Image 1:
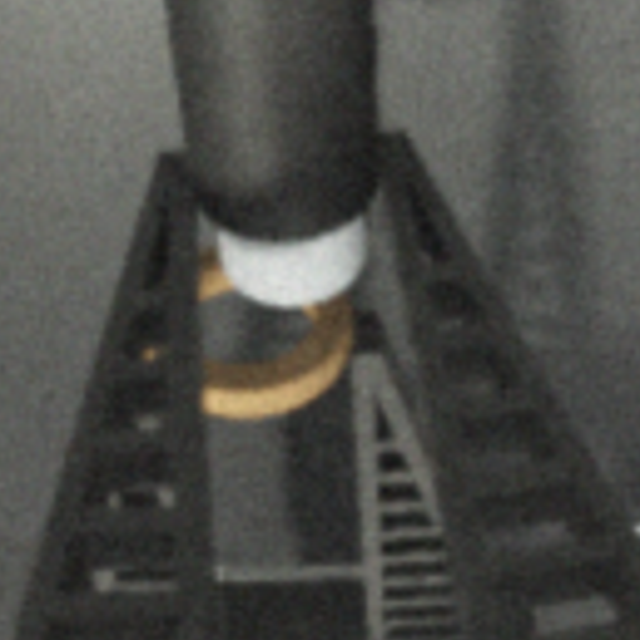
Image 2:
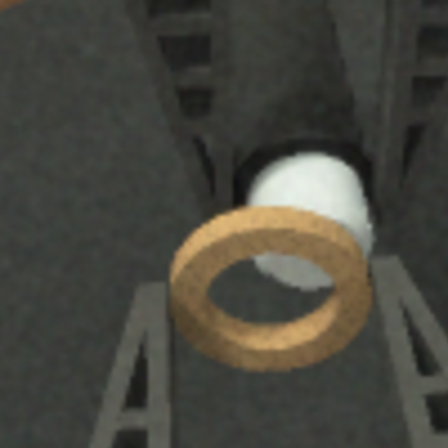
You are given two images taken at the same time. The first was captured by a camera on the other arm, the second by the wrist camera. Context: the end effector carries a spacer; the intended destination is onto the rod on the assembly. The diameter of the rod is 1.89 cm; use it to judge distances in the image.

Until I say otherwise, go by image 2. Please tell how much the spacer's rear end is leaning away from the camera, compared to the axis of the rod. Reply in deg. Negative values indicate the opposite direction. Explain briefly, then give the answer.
If it were straight, the spacer would be seen about 44° from end-on
It's seen about 43° from end-on
Its rear end leans 44 - 43 = 1° closer to the camera, so its leading end points farther from the camera
So: -1
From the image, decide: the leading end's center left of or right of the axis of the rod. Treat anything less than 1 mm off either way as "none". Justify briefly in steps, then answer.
Leading end at (269, 279), rod at (314, 253)
Gap along the axis ≈ 7.1 mm
Pushed straight on, it lands at (265, 247)
Its miss has a component of 47.1 px left
Scale that way ≈ 6.58 px/mm
Offset = 47.1 / 6.58 = 7.2 mm
So: left
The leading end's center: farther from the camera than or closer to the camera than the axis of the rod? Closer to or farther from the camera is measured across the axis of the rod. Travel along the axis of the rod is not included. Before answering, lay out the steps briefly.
Image 2: leading end at (269, 279), rod at (314, 253)
Image 1: leading end at (244, 312), rod at (294, 262)
Let g be the gap along the axis, d the offset away from image 2's camera, and s the offset to the right in image 2
s ≈ -7.2 mm
In image 2 it looks 2.7 mm out along the axis: 0.68 g + 0.73 d + 0.02 s = 2.7
In image 1 it looks 6.4 mm out along the axis: 0.69 g - 0.72 d + 0.08 s = 6.4
Solving: g = 7.2 mm, d = -2.8 mm
So: closer
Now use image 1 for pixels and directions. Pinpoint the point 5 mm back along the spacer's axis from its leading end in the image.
(246, 335)
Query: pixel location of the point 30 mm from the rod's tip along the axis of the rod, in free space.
(307, 395)
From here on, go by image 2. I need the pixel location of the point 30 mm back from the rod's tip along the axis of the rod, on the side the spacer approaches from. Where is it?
(340, 403)
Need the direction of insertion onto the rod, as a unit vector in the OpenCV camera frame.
[-0.15, -0.48, 0.86]
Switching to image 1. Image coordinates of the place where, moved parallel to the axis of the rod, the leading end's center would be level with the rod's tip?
(239, 277)
